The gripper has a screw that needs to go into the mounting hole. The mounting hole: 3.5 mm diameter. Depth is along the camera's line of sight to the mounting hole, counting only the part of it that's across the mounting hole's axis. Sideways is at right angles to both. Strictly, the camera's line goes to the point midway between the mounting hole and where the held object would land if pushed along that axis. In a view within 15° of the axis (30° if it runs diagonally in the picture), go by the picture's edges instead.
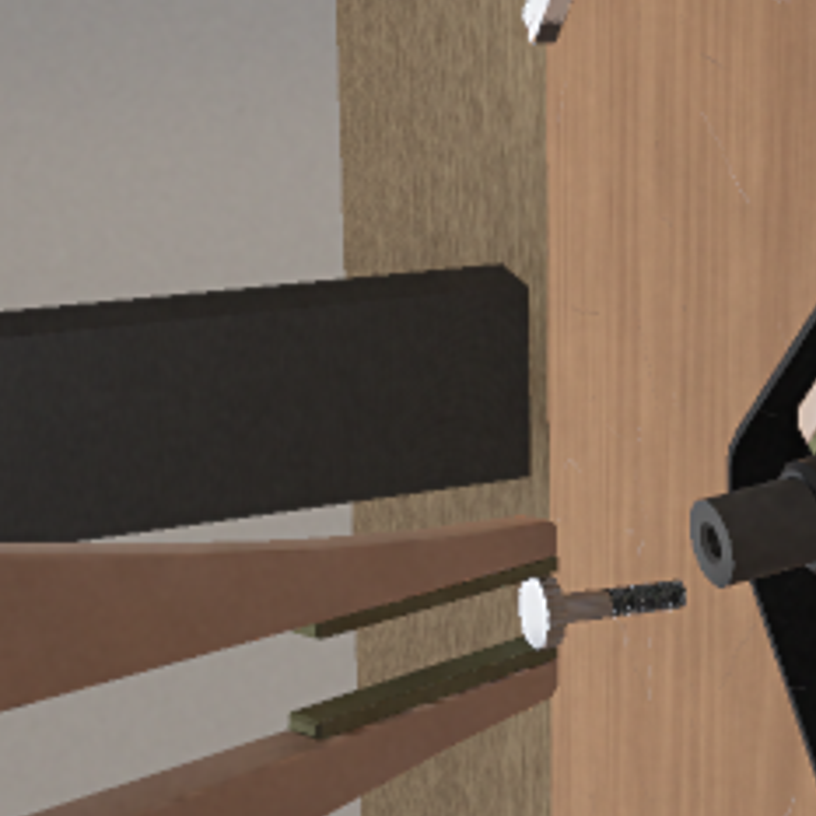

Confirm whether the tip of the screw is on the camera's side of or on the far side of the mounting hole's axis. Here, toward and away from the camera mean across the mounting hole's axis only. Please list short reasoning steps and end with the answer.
Tip at (680, 593), mounting hole at (710, 543)
Gap along the axis ≈ 4.1 mm
Pushed straight in, it lands at (714, 584)
Its miss has a component of 7.1 px away from the camera
Scale that way ≈ 4.05 px/mm
Offset = 7.1 / 4.05 = 1.8 mm
Final answer: far side
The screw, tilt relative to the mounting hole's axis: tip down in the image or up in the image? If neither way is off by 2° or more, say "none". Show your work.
Tip at (680, 593)
10 mm back along its center line: (594, 604)
If it were straight, that would be at (594, 618)
The difference has a component of 12.8 px up in the image
At about 10.32 px/mm, that's 12.8 / 10.32 = 1.2 mm
Its rear end leans asin(1.2 / 10) = 7° that way, so its tip points down in the image
Final answer: down
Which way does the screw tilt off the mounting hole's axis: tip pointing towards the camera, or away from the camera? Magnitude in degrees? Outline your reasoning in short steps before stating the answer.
If it were straight, the screw would be seen about 66° from end-on
It's seen about 62° from end-on
Its rear end leans 66 - 62 = 4° towards the camera, so its tip points away from the camera
Final answer: 4° away
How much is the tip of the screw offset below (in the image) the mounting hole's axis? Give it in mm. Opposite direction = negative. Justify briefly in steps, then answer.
Tip at (680, 593), mounting hole at (710, 543)
Gap along the axis ≈ 4.1 mm
Pushed straight in, it lands at (714, 584)
Its miss has a component of 40.2 px down in the image
Scale that way ≈ 9.94 px/mm
Offset = 40.2 / 9.94 = 4.0 mm
Final answer: 4.0
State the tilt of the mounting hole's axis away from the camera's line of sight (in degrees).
65
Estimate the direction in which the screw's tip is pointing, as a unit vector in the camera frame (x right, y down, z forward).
[0.92, 0.01, 0.40]
